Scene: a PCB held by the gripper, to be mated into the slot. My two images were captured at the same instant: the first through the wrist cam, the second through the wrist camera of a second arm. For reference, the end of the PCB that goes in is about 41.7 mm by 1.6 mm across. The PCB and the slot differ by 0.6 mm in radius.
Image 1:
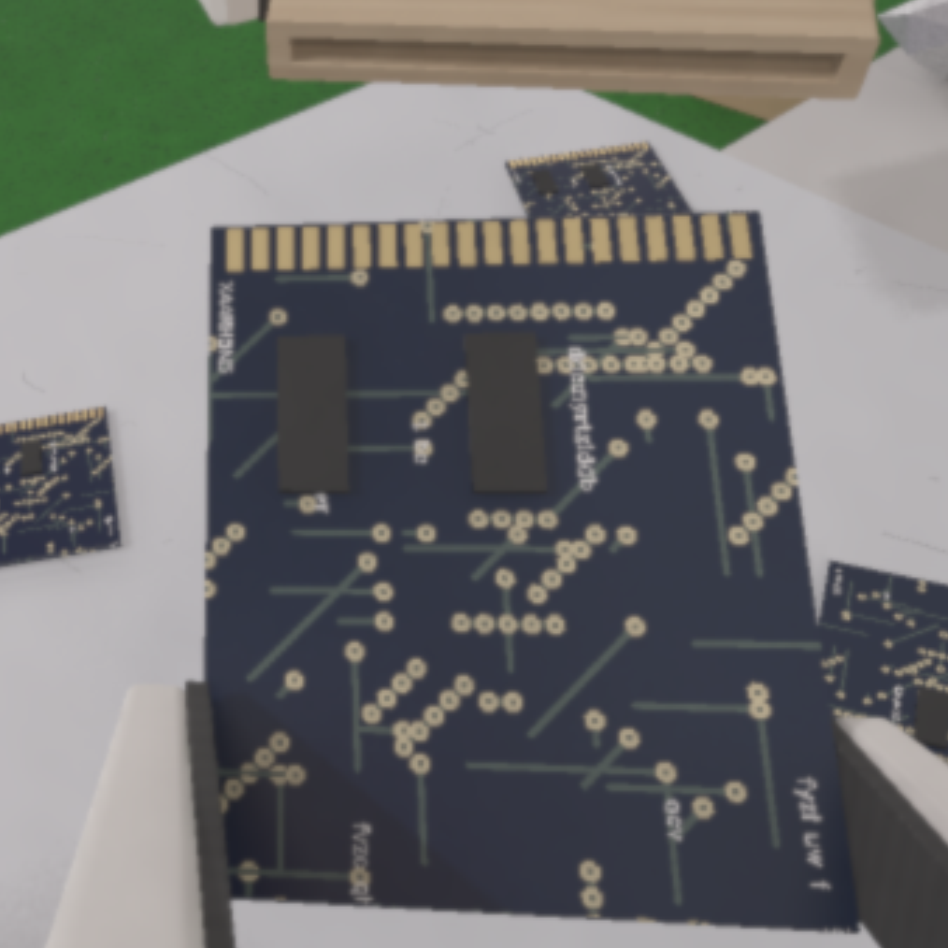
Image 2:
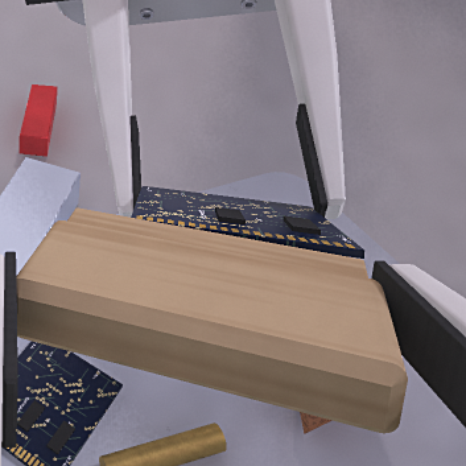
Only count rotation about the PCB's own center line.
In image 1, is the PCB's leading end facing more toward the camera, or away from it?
Away
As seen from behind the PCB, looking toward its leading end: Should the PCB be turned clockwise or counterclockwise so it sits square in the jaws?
Clockwise
